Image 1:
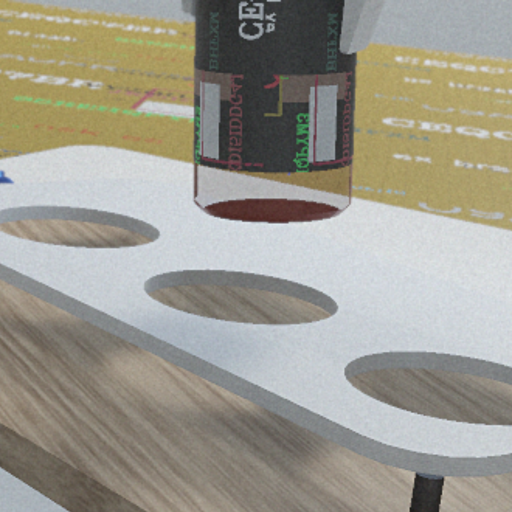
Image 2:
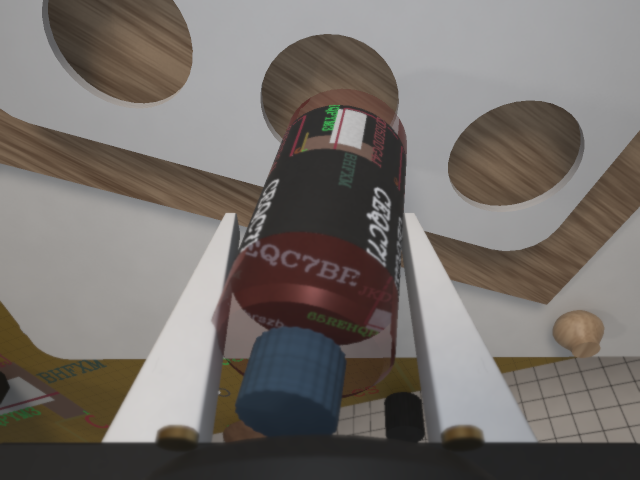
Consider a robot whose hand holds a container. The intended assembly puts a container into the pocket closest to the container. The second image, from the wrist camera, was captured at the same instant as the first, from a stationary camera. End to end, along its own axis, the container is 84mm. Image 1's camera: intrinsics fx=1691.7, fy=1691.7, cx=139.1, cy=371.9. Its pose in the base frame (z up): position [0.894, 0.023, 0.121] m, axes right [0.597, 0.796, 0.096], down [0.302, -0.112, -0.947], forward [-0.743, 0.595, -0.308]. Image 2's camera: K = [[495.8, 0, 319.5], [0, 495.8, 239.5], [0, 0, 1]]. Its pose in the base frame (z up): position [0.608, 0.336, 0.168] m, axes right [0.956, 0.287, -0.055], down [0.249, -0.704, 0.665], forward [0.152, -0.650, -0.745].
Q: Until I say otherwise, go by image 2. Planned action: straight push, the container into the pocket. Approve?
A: Not yet. Tilt the container's rear end 6° right, pivoting on its leading end. Move the container 5.9 mm left. Then slide it straight in.
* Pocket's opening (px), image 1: [240, 295]
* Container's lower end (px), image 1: [271, 210]
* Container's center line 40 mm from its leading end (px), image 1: [276, 21]
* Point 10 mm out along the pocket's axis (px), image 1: [245, 252]
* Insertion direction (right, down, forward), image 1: [-0.10, 0.95, 0.31]
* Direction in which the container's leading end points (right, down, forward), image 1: [0.00, 0.96, 0.27]
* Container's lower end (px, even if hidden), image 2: [346, 141]
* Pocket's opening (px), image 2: [329, 104]
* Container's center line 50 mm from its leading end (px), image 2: [318, 267]
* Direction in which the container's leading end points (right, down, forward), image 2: [0.16, -0.68, 0.72]
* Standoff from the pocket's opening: 20.8 mm
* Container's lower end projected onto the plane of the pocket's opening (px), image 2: [347, 107]
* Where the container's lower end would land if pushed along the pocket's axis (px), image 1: [260, 302]
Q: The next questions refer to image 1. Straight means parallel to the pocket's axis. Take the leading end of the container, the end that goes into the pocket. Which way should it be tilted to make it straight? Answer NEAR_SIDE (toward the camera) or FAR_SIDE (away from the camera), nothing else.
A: FAR_SIDE
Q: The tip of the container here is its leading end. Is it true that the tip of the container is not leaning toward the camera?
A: No
